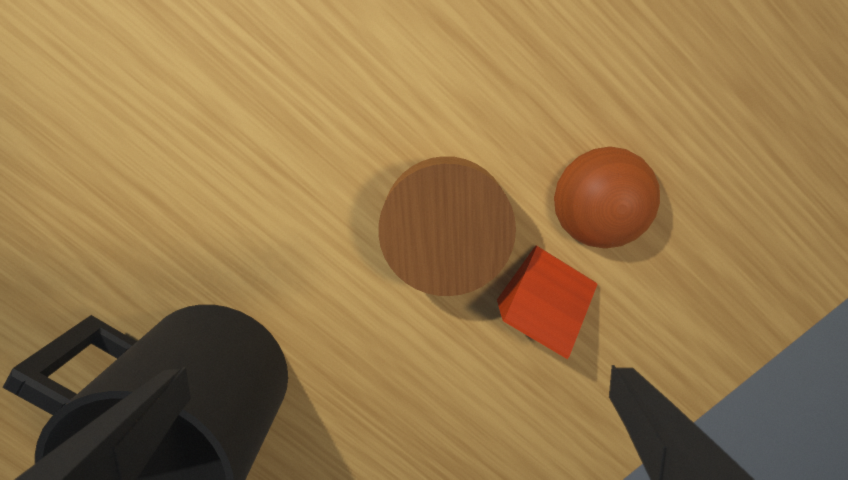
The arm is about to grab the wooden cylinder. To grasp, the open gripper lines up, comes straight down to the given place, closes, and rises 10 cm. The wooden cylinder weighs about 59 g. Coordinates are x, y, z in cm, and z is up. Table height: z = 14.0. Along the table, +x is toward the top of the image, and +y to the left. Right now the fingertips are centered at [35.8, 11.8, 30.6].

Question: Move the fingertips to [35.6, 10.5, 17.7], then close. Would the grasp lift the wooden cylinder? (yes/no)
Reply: no

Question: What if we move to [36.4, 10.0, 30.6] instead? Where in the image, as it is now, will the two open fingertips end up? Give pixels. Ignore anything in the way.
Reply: [259, 364] and [688, 362]

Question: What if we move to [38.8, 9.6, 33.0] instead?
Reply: [227, 314] and [781, 309]

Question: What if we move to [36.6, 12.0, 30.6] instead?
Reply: [176, 354] and [605, 351]
